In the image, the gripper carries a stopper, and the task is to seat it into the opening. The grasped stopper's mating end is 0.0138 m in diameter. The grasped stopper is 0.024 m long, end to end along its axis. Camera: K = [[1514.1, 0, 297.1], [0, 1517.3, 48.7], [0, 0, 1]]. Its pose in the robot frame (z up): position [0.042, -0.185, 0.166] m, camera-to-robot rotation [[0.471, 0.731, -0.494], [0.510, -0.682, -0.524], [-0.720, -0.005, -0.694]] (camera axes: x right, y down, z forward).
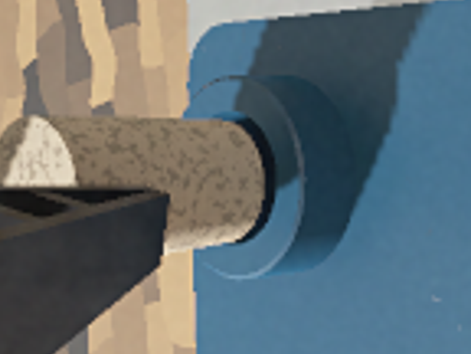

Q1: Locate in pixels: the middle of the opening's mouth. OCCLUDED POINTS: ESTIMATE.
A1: (231, 177)
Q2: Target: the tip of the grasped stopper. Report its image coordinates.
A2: (222, 180)
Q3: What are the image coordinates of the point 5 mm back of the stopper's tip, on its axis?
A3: (185, 183)
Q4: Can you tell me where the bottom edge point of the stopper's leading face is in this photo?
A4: (227, 241)
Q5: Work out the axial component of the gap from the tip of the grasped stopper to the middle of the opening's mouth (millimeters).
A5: 3.9 mm
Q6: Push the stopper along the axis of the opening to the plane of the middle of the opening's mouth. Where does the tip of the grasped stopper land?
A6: (250, 178)
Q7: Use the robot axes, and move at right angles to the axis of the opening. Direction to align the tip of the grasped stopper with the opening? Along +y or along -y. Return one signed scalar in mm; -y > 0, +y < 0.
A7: 2.2
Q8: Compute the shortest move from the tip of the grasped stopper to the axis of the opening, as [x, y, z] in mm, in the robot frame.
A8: [-2.0, -2.2, 0.0]
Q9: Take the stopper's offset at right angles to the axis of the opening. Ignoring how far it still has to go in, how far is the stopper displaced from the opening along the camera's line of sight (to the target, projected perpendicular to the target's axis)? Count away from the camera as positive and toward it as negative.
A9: -3.0 mm
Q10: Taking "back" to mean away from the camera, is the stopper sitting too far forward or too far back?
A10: too far forward
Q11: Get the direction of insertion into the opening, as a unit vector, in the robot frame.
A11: [0.00, 0.00, -1.00]
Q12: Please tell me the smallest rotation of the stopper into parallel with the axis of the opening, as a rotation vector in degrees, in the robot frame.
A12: [0, 0, 0]
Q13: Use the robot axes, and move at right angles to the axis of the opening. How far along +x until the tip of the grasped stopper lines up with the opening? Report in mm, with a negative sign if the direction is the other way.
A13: -2.0
